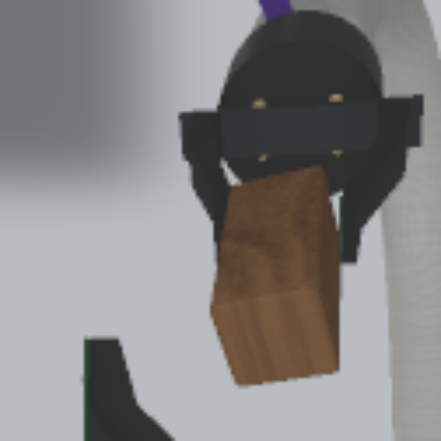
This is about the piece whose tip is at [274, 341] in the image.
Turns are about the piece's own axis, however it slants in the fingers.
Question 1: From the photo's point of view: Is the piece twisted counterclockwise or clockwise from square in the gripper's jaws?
Counterclockwise

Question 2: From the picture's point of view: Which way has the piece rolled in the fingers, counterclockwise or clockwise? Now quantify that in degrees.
11° counterclockwise

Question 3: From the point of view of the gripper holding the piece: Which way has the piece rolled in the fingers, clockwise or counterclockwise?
Clockwise

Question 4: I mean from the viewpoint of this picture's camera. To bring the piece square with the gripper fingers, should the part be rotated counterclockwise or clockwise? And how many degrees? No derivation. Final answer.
11° clockwise
